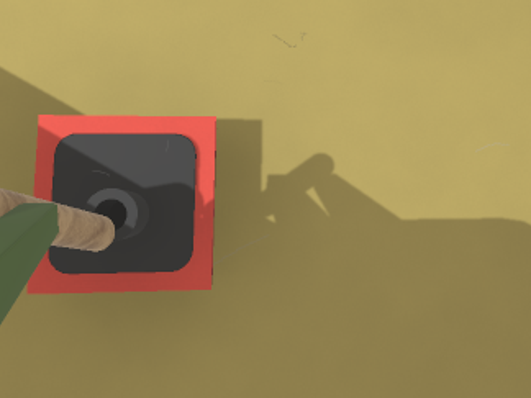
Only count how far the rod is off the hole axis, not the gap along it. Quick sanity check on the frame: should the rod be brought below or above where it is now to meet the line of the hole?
Above
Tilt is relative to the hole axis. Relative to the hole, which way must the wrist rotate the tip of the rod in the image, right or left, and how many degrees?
Left, 10 degrees
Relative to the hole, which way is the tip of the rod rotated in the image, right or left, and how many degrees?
Right, 10 degrees
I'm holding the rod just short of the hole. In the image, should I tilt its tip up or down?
Up
